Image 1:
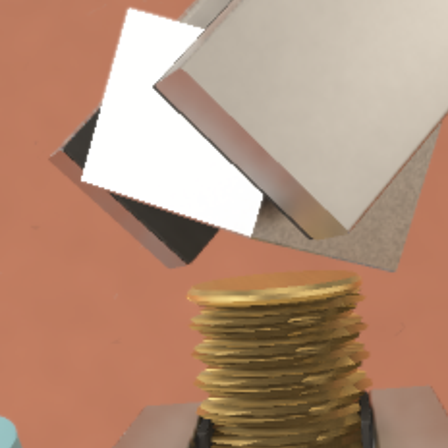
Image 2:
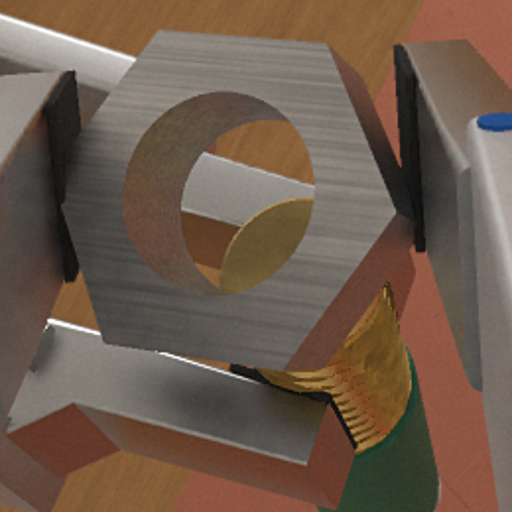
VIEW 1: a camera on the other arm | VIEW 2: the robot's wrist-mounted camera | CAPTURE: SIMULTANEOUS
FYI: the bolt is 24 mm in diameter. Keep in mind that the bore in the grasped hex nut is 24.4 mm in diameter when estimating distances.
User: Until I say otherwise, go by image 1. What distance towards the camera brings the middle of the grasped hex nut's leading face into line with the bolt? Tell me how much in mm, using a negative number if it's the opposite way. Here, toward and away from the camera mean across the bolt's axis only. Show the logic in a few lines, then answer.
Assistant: Image 1: leading end at (236, 221), bolt at (274, 280)
Image 2: leading end at (265, 208), bolt at (300, 271)
Let g be the gap along the axis, d the offset away from image 1's camera, and s the offset to the right in image 1
s ≈ -4.2 mm
In image 1 it looks 7.8 mm out along the axis: 1.0 g + 0.09 d = 7.8
In image 2 it looks -1.7 mm across the axis (right is positive): 0.82 d - 0.58 s = -1.7
Solving: g = 8.3 mm, d = -5.0 mm
Final answer: -5.0

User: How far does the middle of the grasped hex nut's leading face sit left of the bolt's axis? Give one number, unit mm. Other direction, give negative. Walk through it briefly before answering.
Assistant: Leading end at (236, 221), bolt at (274, 280)
Gap along the axis ≈ 8.4 mm
Pushed straight on, it lands at (242, 286)
Its miss has a component of 32.9 px left
Scale that way ≈ 7.75 px/mm
Offset = 32.9 / 7.75 = 4.2 mm
Final answer: 4.2

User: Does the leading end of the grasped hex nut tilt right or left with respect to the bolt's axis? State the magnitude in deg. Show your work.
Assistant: Leading end at (236, 221)
10 mm back along its center line: (258, 144)
If it were straight, that would be at (229, 141)
The difference has a component of 28.8 px right
At about 8.0 px/mm, that's 28.8 / 8.0 = 3.6 mm
Its rear end leans asin(3.6 / 10) = 21° that way, so its leading end points left
Final answer: Left, 21°

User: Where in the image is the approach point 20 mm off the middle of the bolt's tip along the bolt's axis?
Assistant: (261, 127)

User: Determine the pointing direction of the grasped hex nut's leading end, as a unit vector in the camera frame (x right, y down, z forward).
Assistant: [-0.29, 0.95, 0.09]

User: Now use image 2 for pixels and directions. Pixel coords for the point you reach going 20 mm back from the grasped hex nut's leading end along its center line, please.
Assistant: (217, 191)

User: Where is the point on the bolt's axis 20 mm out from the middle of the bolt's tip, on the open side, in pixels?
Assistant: (277, 205)

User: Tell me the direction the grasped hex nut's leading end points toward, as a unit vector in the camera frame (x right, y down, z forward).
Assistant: [0.23, 0.29, 0.93]

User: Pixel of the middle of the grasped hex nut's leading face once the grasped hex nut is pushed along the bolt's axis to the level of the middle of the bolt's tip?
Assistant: (275, 235)
